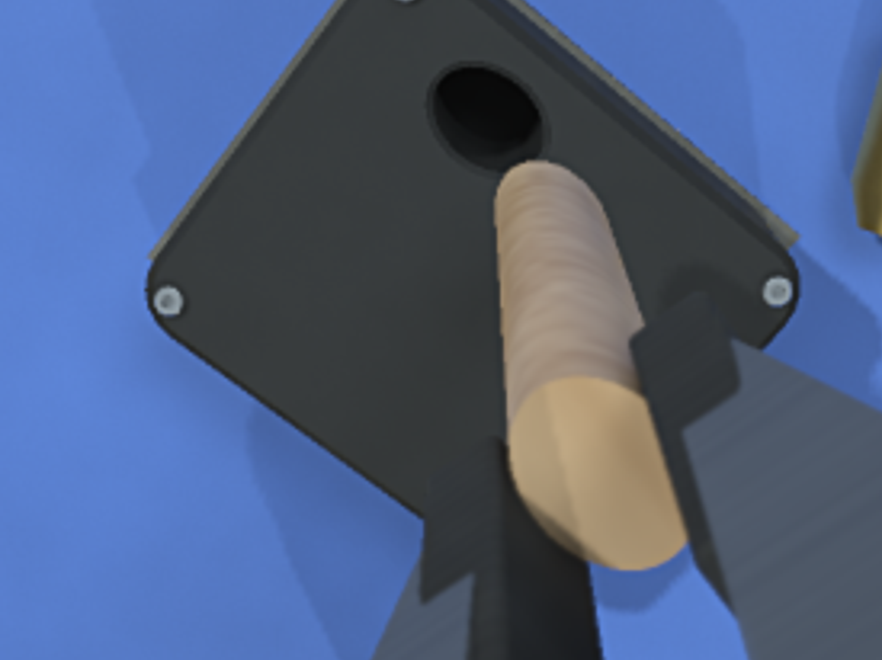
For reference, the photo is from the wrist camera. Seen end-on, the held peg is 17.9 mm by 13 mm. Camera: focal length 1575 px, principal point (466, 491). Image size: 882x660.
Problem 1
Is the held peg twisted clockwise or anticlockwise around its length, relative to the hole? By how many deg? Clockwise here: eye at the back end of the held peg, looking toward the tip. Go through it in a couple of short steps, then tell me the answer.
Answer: Across its tip, its midline runs from (512, 254) to (594, 195)
Matched to the hole, that would run from (521, 263) to (585, 185)
So it's rolled about 14° clockwise
Final answer: Clockwise, 14°
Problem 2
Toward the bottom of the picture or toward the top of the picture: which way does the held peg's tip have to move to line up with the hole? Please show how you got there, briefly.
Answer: Tip at (553, 224), hole at (488, 121)
Gap along the axis ≈ 33.4 mm
Pushed straight in, it lands at (542, 173)
Its miss has a component of 52.4 px toward the bottom of the picture
Scale that way ≈ 6.83 px/mm
Offset = 52.4 / 6.83 = 7.7 mm
Final answer: Up
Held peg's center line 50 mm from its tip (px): (576, 338)
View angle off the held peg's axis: 13°
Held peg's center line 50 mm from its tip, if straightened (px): (576, 338)
